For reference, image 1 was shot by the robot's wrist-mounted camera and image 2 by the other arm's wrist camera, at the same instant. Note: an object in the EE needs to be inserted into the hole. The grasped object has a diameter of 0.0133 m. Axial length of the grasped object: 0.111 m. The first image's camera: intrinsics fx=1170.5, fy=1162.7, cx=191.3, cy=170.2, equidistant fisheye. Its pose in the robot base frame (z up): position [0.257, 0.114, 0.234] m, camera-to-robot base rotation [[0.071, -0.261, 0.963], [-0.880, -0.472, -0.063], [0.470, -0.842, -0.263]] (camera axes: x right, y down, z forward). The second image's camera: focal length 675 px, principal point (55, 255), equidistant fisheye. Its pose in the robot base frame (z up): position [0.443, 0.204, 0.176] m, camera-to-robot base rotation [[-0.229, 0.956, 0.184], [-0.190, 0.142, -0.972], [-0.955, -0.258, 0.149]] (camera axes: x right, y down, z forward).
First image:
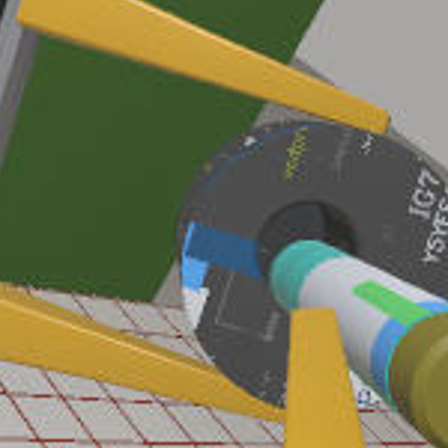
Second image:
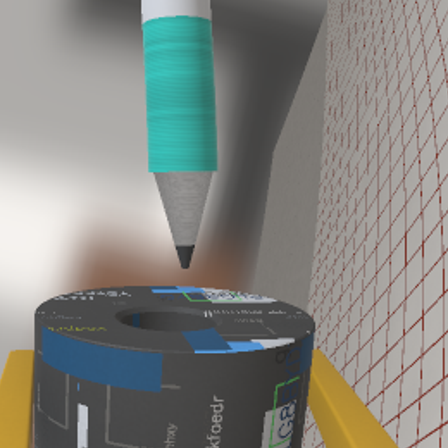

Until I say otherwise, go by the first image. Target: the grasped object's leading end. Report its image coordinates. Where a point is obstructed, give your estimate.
(290, 266)
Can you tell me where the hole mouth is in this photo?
(308, 254)
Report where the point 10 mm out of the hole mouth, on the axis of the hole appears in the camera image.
(316, 262)
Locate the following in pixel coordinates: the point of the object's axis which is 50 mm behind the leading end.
(346, 304)
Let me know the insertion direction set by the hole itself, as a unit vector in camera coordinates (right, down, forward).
[-0.04, -0.07, 1.00]
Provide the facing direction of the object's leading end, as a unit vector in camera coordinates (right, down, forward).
[-0.08, -0.03, 1.00]
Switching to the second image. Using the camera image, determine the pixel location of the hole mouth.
(168, 317)
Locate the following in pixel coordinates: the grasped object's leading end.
(185, 268)
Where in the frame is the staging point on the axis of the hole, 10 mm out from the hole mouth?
(170, 268)
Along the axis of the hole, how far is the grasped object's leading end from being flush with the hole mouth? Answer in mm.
10.8 mm
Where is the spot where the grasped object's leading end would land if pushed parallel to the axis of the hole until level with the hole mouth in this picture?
(182, 323)
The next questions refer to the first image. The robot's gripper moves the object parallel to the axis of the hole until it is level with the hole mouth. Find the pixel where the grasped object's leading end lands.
(284, 258)
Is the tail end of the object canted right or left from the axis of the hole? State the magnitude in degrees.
right, 2.5 deg
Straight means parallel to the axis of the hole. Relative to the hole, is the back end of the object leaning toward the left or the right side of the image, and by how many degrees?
Toward the right side, 2.5 degrees
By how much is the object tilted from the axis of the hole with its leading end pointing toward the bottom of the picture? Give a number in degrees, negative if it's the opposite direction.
2.0
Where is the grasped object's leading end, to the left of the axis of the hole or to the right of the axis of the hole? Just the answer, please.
left
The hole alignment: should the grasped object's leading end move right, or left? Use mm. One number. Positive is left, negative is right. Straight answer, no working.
-4.9
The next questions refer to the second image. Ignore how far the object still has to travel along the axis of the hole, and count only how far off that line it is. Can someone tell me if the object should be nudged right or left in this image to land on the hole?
It should be nudged left.
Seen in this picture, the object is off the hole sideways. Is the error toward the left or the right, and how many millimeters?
Toward the right, 2.8 mm
